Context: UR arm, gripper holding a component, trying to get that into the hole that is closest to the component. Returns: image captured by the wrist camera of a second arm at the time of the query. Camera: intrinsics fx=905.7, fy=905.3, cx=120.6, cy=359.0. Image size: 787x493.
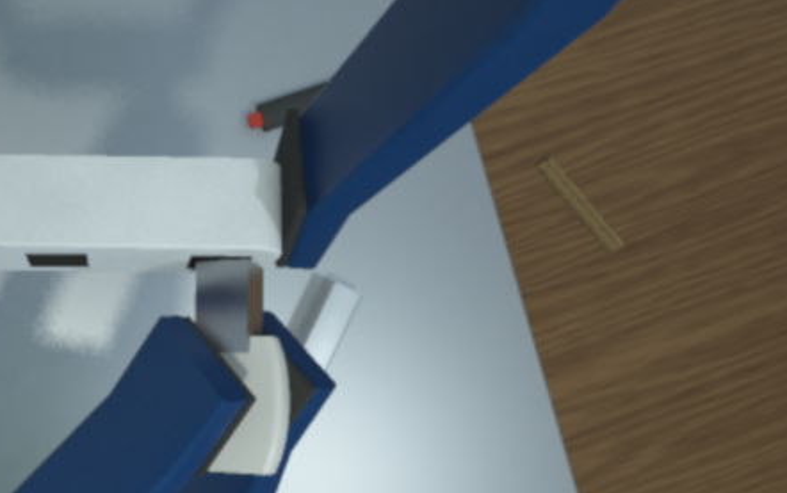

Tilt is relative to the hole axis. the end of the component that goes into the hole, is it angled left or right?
right
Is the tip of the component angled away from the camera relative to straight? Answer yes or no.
no
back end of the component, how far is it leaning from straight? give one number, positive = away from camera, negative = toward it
+3°
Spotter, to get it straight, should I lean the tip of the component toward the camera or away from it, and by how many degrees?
Away from the camera, 3°
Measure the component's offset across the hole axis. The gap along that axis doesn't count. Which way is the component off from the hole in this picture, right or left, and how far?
Right, 2.2 mm
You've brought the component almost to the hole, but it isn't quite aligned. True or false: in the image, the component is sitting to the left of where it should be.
False
